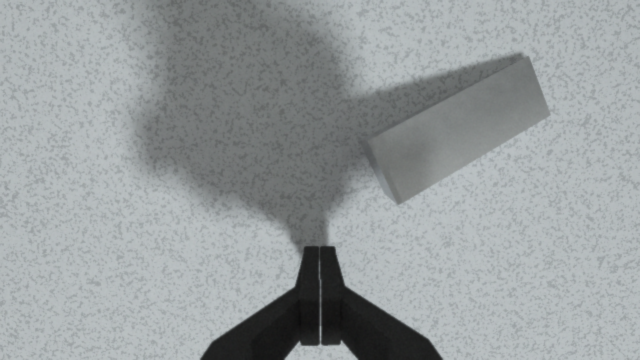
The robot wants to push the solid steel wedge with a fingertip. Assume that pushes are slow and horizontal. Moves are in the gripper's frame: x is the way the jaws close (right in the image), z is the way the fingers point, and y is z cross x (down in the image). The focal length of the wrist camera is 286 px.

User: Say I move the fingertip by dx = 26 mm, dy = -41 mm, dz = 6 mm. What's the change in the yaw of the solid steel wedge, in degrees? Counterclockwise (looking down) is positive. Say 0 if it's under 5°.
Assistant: -10

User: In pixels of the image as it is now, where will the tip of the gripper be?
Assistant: (388, 159)

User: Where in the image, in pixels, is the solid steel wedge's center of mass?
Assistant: (438, 138)

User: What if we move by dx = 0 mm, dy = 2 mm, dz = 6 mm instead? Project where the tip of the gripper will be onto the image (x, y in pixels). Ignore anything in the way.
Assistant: (319, 259)
